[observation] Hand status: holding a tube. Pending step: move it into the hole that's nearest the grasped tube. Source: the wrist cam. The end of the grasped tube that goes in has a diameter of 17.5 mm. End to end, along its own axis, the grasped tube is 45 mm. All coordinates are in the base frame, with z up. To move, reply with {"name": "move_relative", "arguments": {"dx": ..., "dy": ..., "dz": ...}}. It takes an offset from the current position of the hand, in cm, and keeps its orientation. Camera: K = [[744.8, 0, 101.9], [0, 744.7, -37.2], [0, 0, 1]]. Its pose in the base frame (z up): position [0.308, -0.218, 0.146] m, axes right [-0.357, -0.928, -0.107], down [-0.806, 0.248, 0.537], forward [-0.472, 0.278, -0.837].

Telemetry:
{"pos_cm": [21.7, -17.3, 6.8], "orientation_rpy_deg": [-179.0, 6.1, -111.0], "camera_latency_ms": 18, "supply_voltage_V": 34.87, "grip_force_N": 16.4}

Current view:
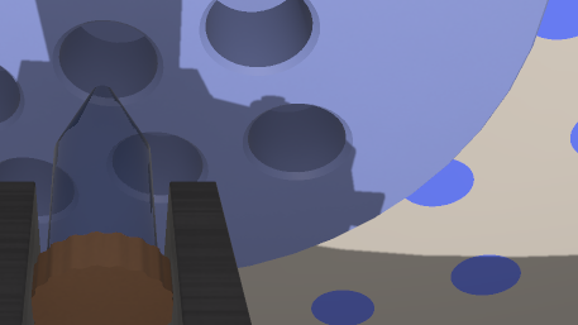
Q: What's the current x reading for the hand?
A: 21.7 cm
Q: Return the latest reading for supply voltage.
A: 34.87 V
